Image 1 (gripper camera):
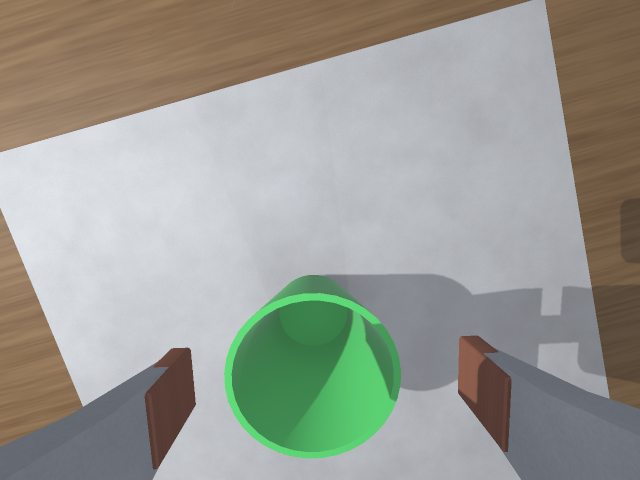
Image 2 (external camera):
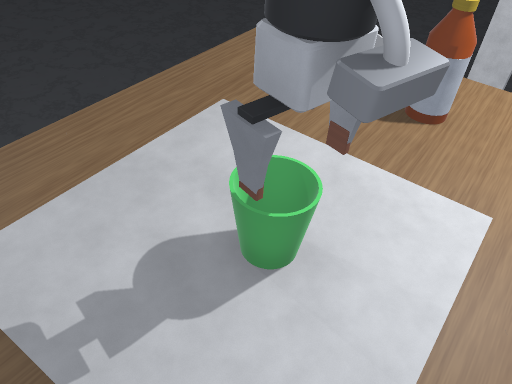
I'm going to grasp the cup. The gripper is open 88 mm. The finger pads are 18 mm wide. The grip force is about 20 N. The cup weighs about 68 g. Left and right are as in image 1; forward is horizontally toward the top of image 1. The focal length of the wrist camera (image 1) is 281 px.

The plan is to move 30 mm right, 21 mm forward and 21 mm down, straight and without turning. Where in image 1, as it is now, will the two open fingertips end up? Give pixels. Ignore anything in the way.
(289, 294) and (508, 286)

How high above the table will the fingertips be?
102 mm

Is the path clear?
Yes

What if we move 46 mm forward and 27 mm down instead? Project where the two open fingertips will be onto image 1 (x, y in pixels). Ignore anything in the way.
(216, 230) and (430, 223)

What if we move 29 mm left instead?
(104, 377) and (371, 366)
